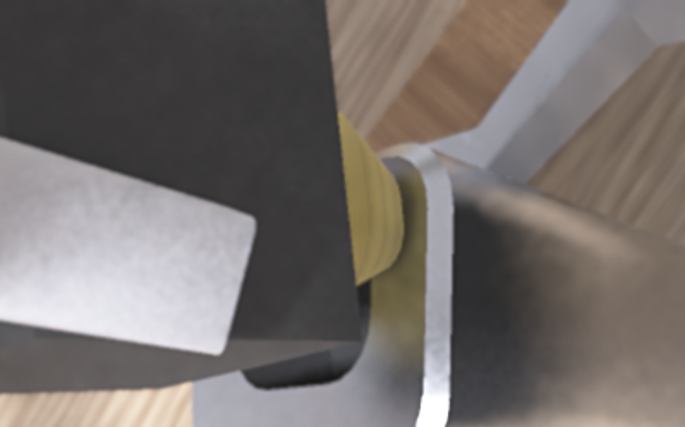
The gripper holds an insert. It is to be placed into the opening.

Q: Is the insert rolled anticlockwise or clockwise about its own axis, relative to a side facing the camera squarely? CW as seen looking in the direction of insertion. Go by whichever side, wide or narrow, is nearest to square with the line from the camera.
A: Anticlockwise

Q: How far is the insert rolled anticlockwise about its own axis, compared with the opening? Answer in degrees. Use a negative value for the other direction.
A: +3

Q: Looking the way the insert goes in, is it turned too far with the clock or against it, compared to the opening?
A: Against it

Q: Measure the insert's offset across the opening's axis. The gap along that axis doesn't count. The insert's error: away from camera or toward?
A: Toward the camera.

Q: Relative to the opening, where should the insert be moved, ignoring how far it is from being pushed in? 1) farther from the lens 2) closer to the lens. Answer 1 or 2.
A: 1

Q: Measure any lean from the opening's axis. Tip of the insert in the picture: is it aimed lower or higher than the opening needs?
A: higher

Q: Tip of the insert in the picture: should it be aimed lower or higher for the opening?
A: lower

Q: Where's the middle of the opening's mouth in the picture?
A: [297, 307]

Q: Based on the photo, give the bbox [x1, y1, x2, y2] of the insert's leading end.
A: [312, 167, 403, 284]

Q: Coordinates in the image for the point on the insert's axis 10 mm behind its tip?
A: [278, 219]

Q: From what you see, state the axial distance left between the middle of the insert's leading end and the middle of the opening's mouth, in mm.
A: 0.9

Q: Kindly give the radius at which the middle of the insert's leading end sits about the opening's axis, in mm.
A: 13.0

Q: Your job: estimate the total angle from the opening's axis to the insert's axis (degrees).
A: 7
